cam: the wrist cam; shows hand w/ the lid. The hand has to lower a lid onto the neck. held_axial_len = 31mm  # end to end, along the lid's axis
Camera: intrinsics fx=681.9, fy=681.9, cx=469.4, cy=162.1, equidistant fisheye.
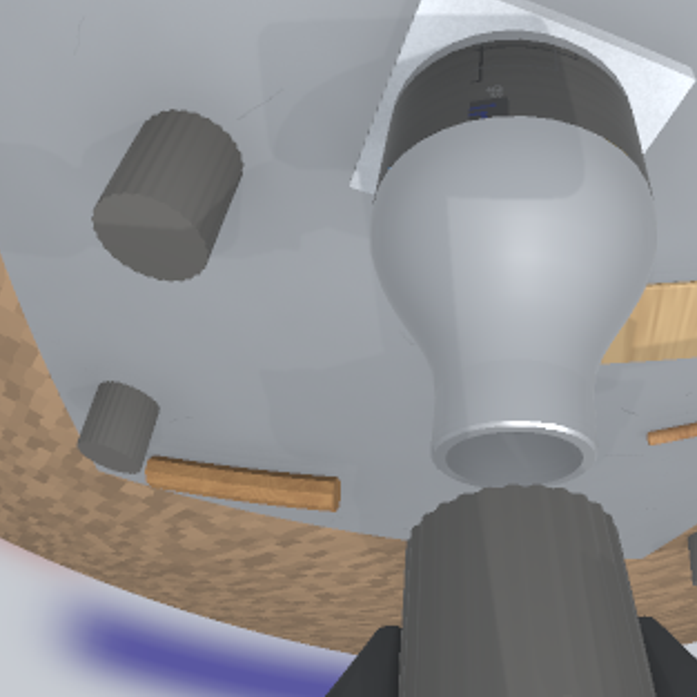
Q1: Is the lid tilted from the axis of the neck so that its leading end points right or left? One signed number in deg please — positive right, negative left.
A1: -4

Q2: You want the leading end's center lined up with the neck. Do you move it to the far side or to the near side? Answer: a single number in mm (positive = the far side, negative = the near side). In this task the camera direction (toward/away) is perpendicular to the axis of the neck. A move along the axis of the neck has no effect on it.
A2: -1

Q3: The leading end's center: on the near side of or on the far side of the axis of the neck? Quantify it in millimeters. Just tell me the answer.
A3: 1 mm to the far side

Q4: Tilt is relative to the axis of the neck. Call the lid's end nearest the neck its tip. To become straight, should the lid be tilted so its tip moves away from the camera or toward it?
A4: It should be tilted so its tip moves toward the camera.

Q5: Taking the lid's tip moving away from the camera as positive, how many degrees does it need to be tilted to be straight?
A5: -20°

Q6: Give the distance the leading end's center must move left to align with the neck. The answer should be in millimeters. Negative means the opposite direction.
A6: 0

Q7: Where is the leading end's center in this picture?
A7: (512, 551)

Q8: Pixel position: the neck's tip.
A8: (514, 461)

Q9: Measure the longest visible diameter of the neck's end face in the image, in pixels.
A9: 161

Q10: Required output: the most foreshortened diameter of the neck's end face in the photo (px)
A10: 64

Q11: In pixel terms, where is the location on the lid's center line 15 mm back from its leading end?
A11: (520, 637)

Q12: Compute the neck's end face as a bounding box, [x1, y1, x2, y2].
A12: [433, 425, 594, 490]

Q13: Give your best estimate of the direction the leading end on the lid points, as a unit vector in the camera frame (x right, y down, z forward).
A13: [-0.02, -0.36, 0.93]

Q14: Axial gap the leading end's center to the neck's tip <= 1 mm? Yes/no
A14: no

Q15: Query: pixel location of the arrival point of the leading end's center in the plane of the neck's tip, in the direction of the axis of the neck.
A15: (513, 463)

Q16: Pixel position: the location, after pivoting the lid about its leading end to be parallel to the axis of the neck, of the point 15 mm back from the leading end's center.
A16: (511, 648)

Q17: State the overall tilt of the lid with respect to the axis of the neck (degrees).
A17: 20
